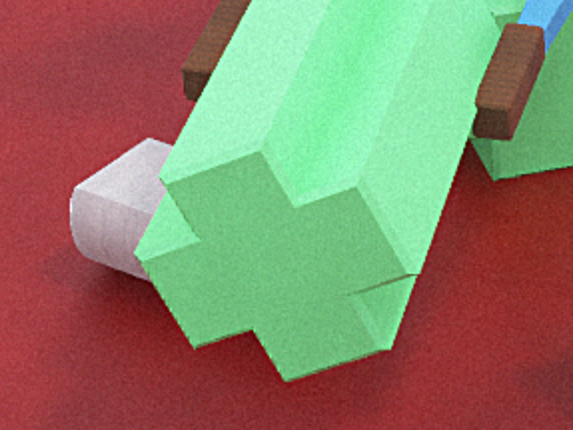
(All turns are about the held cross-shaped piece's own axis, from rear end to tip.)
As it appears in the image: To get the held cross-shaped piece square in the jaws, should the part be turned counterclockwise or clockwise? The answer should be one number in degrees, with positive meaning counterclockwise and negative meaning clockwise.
-25.8
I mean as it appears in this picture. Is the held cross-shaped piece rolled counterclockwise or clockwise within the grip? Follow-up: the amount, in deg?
counterclockwise, 25.8 degrees
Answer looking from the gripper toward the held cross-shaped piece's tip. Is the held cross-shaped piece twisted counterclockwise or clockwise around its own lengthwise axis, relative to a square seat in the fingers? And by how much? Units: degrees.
clockwise, 25.8 degrees
